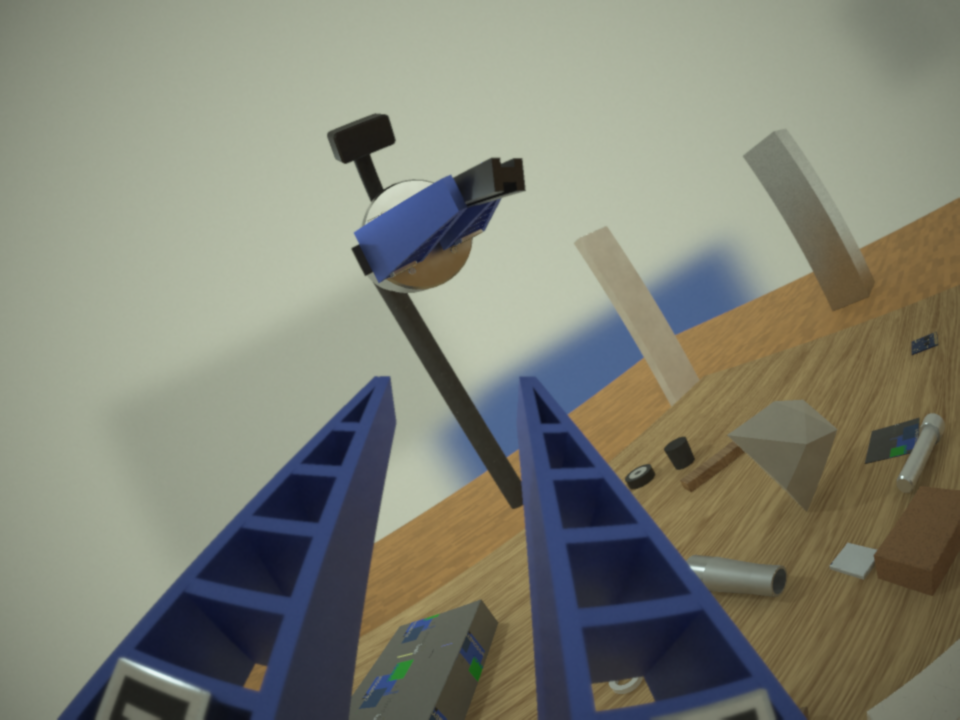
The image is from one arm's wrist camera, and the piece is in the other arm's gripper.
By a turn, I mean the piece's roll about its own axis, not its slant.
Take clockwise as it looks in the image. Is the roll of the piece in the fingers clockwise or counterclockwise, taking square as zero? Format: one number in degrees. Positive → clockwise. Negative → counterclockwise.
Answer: 19
